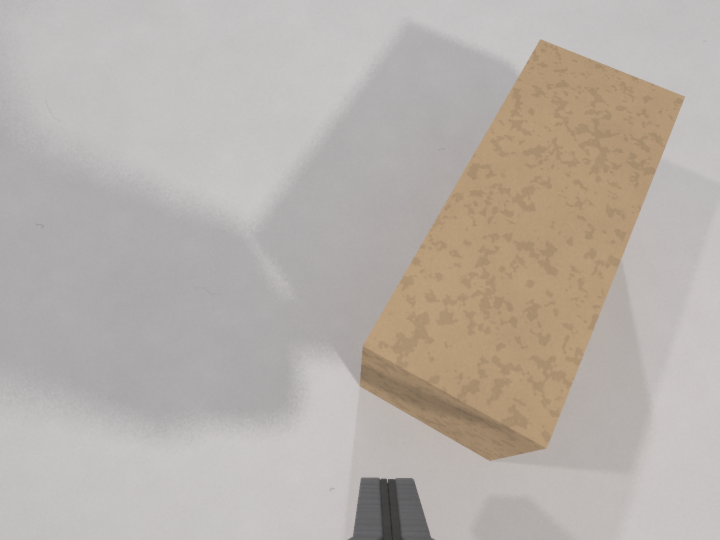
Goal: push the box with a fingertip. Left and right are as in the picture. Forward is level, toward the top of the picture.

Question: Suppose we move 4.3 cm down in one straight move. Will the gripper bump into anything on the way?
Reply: No.

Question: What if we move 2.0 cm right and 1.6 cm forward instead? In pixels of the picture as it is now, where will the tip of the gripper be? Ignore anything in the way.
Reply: (452, 443)
